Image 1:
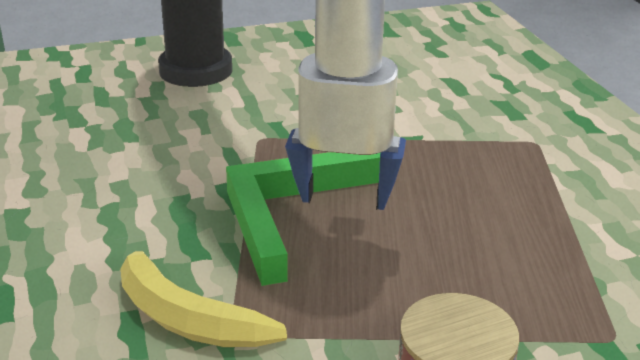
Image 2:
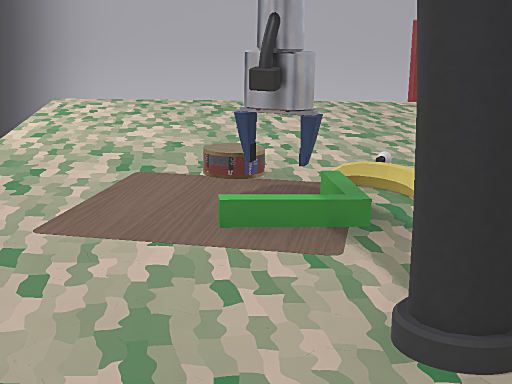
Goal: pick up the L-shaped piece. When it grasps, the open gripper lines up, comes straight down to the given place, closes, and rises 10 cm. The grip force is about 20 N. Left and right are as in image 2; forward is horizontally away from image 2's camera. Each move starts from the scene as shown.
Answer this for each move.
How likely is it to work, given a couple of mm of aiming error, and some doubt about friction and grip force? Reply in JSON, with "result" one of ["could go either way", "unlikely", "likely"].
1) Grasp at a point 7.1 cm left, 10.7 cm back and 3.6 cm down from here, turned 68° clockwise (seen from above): {"result": "unlikely"}
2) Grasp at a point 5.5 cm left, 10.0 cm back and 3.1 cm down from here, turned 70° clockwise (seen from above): {"result": "likely"}
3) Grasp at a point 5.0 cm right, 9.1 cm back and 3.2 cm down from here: {"result": "unlikely"}
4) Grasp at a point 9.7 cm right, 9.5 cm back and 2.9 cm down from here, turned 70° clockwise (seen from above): {"result": "unlikely"}
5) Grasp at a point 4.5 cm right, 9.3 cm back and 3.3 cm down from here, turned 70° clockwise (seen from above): {"result": "likely"}
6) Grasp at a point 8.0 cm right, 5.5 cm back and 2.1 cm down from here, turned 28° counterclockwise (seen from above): {"result": "likely"}
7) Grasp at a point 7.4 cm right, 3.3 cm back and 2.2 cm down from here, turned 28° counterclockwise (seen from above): {"result": "likely"}
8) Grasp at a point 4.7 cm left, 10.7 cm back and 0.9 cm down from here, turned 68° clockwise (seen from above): {"result": "unlikely"}
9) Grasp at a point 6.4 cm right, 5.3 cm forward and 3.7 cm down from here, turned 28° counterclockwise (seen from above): {"result": "could go either way"}
